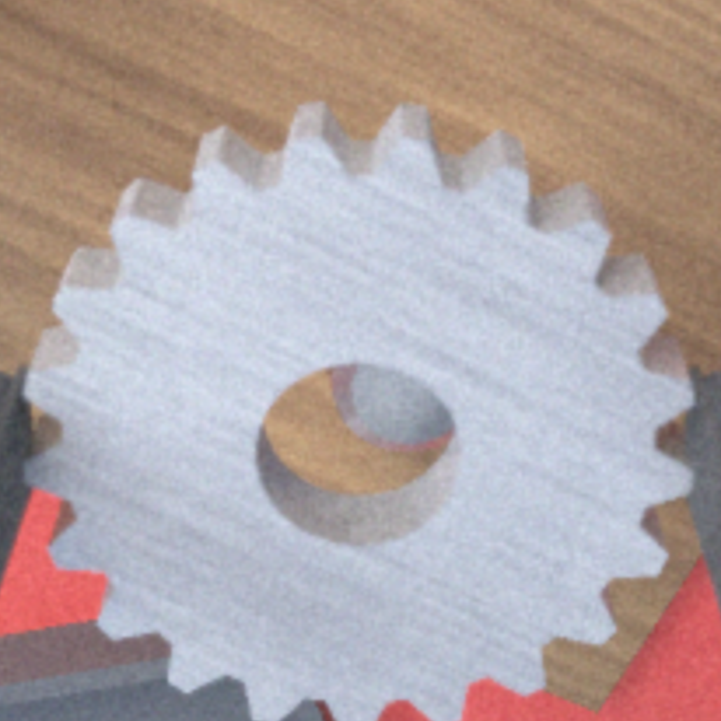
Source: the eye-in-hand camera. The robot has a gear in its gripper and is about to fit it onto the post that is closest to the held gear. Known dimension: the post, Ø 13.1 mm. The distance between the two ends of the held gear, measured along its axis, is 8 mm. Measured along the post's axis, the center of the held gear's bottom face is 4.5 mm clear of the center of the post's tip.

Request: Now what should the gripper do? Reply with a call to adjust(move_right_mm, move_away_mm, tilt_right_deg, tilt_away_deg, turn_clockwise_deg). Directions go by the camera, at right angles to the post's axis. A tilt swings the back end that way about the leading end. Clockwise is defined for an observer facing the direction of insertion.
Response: adjust(4.7, 1.7, 7, 1, 0)
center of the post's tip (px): (414, 387)
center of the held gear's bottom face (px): (359, 408)
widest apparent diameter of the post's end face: 125 px
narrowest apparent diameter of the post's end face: 111 px
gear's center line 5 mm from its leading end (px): (359, 437)
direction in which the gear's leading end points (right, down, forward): [0.00, -0.41, 0.91]
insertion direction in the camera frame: [-0.12, -0.40, 0.91]
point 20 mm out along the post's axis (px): (451, 504)
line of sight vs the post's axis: 26°
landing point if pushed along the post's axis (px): (353, 385)
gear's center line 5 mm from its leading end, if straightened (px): (366, 436)
